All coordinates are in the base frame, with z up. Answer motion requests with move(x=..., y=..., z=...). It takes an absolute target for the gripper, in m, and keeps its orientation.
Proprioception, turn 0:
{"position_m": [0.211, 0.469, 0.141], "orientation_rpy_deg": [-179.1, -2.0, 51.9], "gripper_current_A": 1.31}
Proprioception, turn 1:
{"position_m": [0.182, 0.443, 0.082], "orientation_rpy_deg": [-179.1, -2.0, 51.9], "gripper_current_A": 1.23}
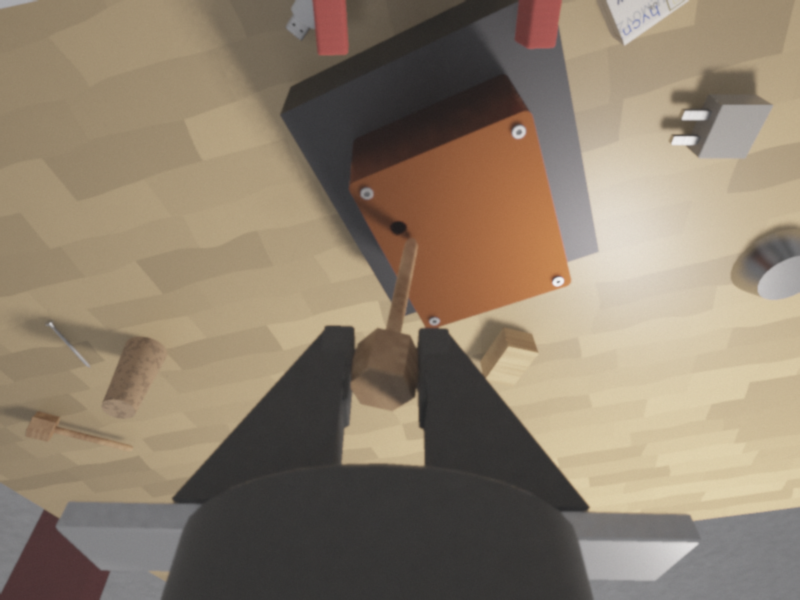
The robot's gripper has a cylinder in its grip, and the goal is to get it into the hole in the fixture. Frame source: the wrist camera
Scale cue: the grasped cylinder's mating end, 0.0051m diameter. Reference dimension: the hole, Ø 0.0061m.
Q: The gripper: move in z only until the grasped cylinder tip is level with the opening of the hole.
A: move(x=0.182, y=0.443, z=0.080)

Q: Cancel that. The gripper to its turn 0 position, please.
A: move(x=0.211, y=0.469, z=0.141)

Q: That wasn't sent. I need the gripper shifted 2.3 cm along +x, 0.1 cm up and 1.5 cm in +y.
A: move(x=0.205, y=0.458, z=0.083)
